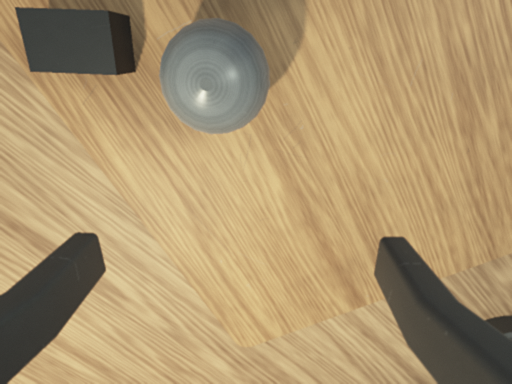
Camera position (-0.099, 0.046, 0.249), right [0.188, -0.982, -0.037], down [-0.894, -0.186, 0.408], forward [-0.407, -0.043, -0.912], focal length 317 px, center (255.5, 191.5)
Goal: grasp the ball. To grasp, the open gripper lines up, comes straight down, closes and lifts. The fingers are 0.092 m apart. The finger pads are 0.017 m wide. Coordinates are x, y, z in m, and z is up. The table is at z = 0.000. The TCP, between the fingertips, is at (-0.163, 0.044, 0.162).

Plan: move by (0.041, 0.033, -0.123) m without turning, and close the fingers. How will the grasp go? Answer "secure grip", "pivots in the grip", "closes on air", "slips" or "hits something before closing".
secure grip

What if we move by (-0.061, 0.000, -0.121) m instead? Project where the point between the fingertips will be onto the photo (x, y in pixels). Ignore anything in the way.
(238, 227)

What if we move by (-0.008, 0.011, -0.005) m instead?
(204, 260)

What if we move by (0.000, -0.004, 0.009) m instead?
(246, 275)
